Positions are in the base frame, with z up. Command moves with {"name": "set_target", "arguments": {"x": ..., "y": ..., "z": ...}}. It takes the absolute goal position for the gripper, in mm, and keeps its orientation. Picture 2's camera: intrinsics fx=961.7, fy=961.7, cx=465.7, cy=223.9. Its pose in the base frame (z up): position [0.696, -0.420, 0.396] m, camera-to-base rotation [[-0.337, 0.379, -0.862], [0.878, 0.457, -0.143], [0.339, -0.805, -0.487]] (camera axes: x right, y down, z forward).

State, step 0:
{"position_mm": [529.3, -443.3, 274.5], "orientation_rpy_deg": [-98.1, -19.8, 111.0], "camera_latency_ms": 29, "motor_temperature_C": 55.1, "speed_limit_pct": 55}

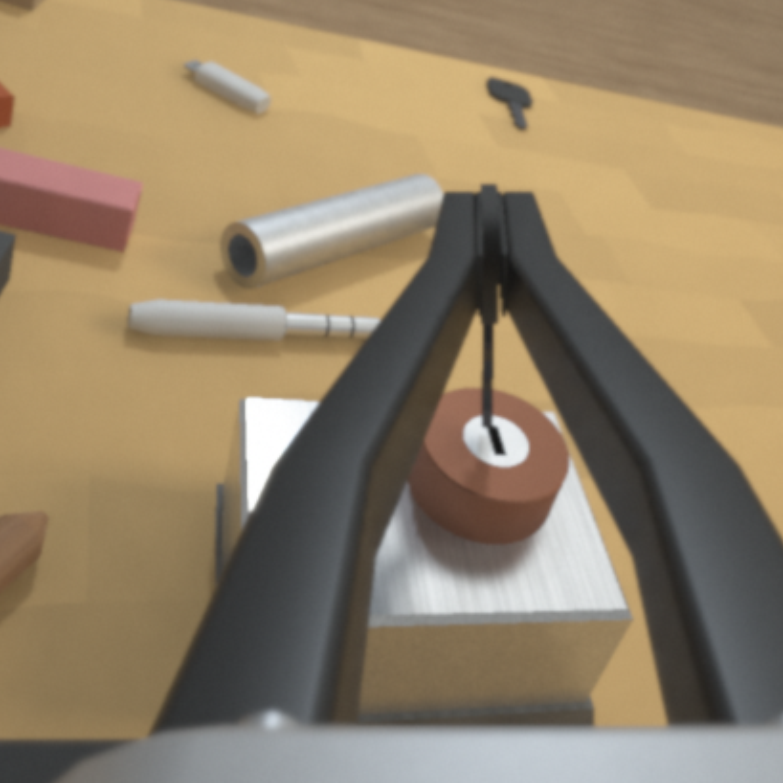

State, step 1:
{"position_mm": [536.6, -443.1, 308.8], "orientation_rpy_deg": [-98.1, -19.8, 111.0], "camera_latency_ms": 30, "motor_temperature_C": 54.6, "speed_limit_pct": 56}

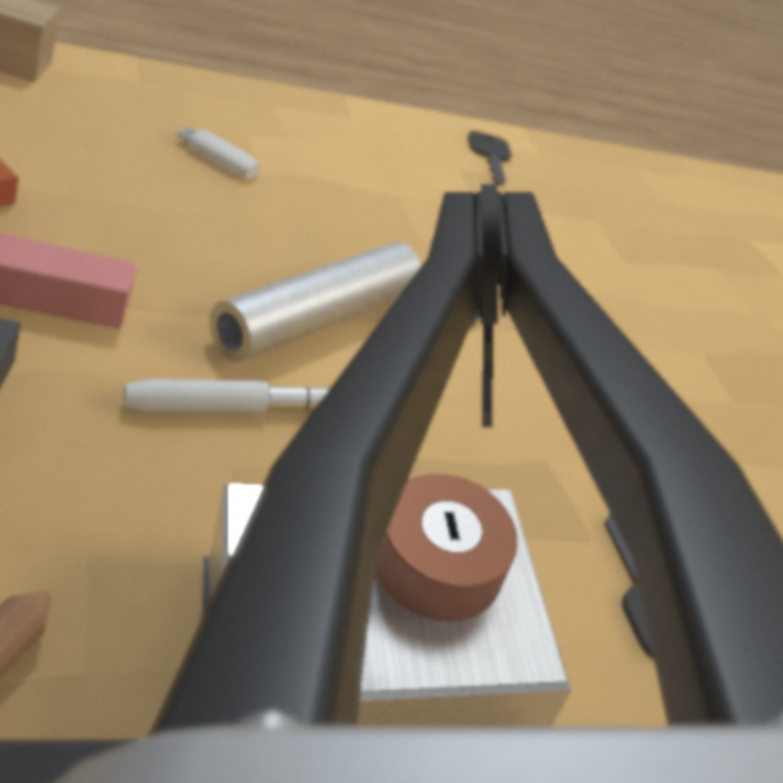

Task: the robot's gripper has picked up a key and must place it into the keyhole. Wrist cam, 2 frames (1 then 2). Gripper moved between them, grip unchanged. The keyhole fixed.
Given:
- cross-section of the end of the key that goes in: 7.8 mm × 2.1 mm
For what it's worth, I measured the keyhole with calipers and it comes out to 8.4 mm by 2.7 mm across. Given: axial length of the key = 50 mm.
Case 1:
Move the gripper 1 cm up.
{"name": "set_target", "arguments": {"x": 536.6, "y": -443.1, "z": 318.8}}
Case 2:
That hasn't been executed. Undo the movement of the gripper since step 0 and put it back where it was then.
{"name": "set_target", "arguments": {"x": 529.3, "y": -443.3, "z": 274.5}}
